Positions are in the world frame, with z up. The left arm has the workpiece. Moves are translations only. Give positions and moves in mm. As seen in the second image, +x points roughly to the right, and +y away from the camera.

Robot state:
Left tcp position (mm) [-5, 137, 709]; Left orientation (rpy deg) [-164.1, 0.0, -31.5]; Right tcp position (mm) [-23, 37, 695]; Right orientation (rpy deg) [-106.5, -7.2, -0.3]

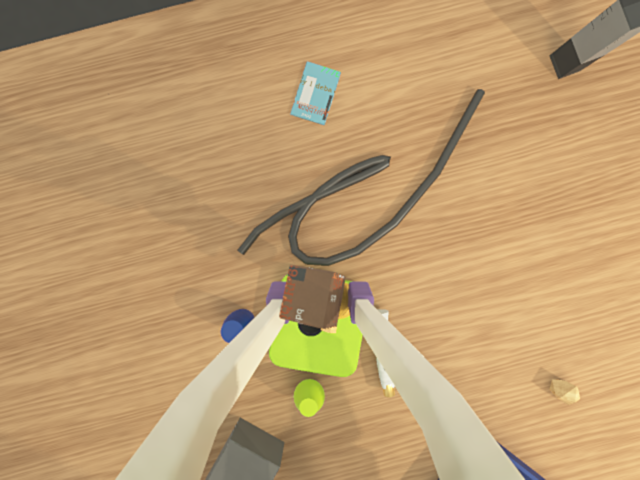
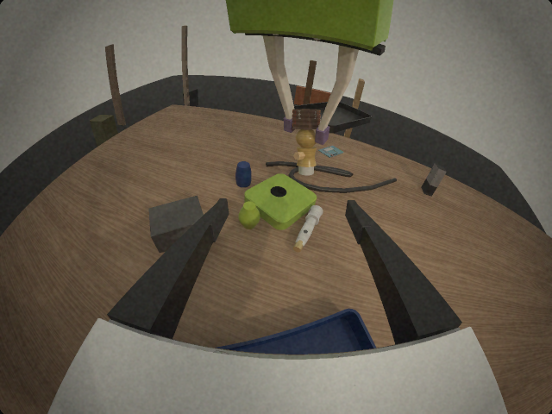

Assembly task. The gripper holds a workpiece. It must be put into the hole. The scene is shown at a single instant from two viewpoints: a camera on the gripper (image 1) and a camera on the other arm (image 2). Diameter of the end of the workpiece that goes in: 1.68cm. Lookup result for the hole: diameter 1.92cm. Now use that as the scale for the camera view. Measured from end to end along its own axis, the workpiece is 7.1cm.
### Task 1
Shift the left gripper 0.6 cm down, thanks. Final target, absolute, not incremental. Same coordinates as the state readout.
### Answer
[-5, 137, 703]
